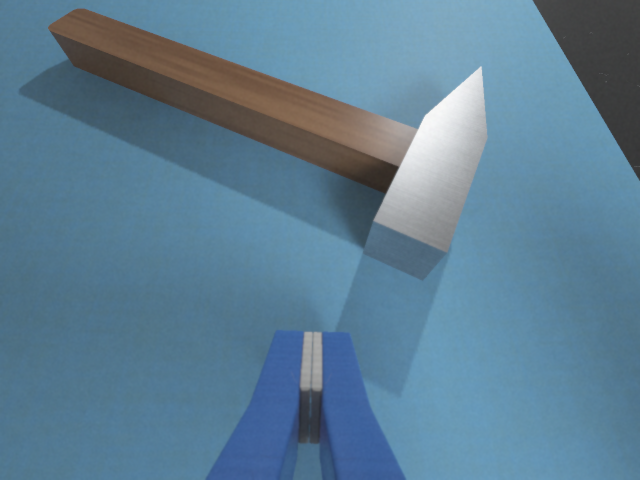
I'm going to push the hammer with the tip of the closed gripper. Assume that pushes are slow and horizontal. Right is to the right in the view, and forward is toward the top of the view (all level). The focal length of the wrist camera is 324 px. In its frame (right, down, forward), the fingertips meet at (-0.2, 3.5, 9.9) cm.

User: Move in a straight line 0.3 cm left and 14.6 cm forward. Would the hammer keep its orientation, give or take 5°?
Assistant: No
